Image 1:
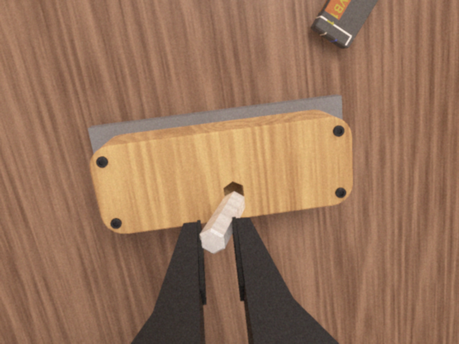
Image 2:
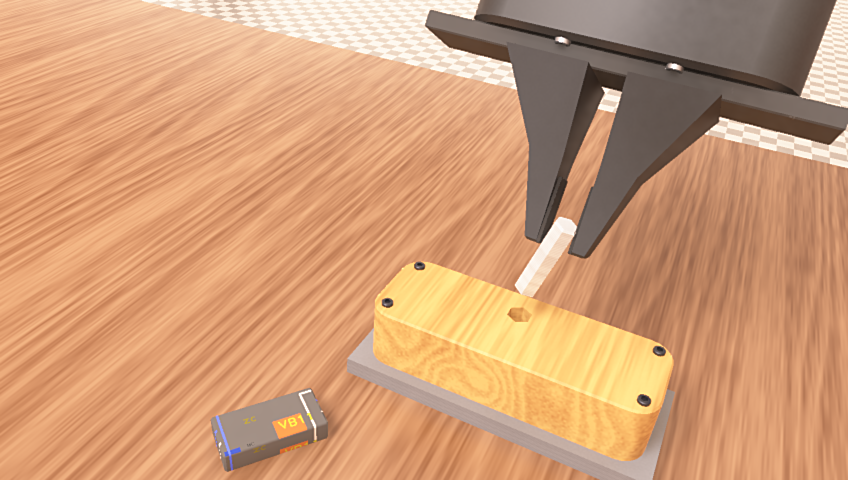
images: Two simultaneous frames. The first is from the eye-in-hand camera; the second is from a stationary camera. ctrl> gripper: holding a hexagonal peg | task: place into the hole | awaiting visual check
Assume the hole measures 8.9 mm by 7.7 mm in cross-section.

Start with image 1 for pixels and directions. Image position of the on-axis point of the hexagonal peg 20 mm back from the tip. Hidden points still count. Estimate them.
(221, 225)
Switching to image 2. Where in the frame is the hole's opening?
(519, 314)
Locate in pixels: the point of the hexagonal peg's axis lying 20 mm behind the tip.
(551, 248)
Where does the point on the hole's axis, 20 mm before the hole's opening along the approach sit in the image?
(528, 268)
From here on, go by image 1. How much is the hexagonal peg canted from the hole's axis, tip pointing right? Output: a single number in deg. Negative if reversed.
17
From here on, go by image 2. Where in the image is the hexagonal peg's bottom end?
(525, 289)
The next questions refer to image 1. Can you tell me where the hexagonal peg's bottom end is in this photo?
(235, 201)
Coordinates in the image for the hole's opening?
(233, 192)
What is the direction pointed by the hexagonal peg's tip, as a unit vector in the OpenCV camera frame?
[0.23, -0.30, 0.92]
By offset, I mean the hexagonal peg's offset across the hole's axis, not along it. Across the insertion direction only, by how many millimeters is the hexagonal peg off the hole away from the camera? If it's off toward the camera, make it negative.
-0.9 mm
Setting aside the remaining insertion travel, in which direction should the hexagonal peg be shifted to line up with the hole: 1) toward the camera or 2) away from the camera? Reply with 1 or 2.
2
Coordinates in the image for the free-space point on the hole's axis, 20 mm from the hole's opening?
(238, 212)
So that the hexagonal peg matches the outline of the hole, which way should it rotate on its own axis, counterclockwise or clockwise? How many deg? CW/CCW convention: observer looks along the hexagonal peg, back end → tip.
3° counterclockwise
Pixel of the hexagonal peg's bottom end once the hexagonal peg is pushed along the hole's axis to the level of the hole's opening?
(232, 190)
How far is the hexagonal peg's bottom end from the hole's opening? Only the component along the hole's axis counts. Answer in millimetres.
12.0 mm
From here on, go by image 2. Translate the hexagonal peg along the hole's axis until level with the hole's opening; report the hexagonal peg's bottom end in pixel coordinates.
(519, 316)
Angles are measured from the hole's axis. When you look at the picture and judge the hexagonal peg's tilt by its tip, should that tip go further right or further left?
The tip should go further right.
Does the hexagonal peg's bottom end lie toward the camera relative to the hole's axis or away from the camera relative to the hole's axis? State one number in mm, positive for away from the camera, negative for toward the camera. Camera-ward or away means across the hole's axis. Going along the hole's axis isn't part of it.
-0.9
